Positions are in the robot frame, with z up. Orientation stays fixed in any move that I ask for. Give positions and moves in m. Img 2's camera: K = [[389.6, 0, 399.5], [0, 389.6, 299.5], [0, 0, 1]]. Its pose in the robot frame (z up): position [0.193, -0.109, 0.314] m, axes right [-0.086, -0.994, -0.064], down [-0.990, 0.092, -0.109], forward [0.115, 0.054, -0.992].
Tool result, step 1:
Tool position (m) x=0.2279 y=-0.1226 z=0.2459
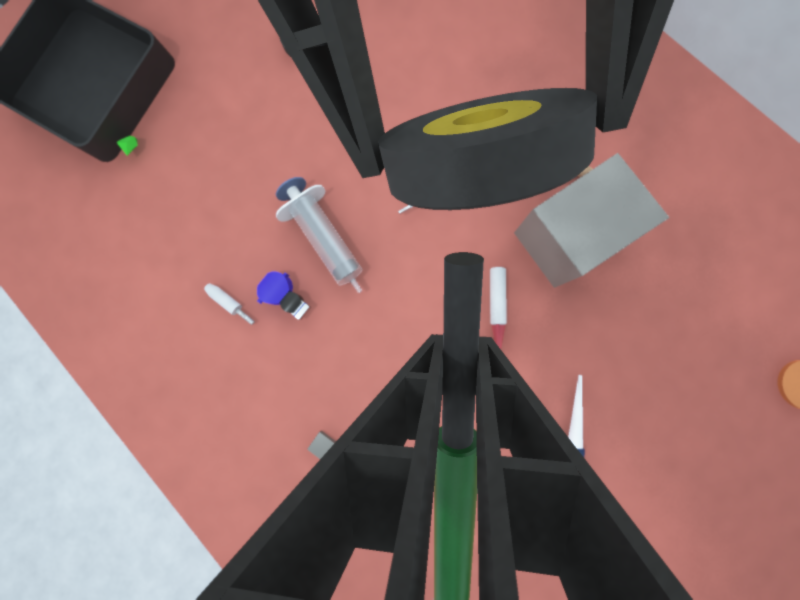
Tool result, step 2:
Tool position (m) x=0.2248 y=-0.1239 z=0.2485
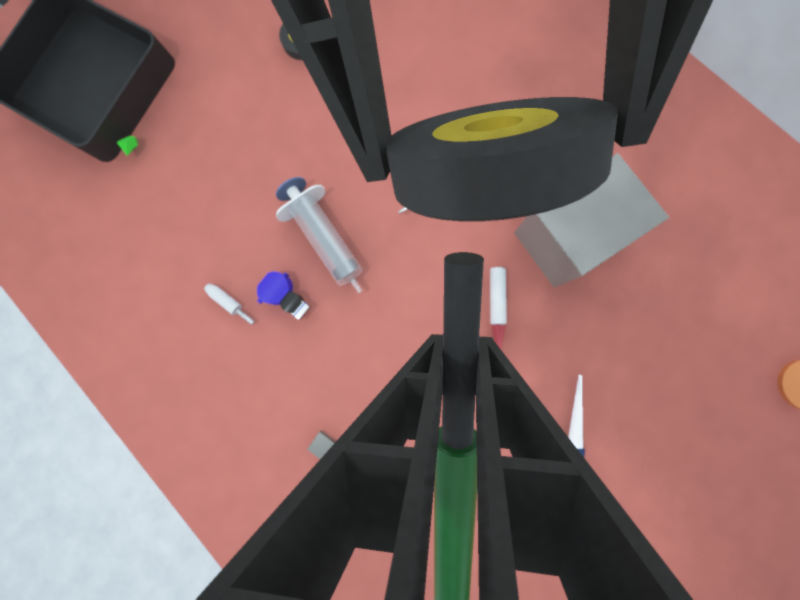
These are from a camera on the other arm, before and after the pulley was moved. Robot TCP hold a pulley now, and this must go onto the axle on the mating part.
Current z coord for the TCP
0.2485
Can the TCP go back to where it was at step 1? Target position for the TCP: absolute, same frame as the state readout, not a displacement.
x=0.2279 y=-0.1226 z=0.2459
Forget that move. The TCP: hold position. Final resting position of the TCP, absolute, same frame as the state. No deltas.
x=0.2248 y=-0.1239 z=0.2485
